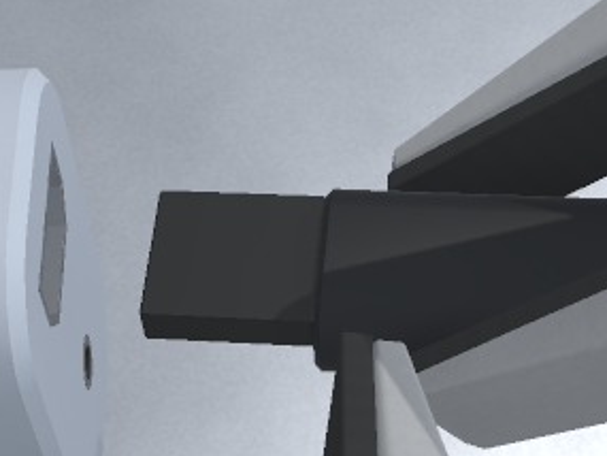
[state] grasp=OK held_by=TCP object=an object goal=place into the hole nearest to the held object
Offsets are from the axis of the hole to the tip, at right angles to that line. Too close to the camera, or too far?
Too far.
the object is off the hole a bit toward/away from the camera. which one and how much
away, 6.0 mm
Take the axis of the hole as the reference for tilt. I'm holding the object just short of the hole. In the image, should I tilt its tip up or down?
Down
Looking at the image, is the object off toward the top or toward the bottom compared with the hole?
It's off toward the bottom of the image.
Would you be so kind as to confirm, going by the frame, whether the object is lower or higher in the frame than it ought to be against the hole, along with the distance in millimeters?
Lower, 3.0 mm
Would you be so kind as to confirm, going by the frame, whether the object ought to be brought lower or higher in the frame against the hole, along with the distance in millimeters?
Higher, 3.0 mm
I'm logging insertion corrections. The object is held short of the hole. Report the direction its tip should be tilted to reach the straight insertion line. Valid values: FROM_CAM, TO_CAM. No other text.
TO_CAM
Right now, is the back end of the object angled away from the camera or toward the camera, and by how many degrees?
Toward the camera, 4 degrees
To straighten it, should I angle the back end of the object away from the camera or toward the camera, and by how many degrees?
Away from the camera, 4 degrees
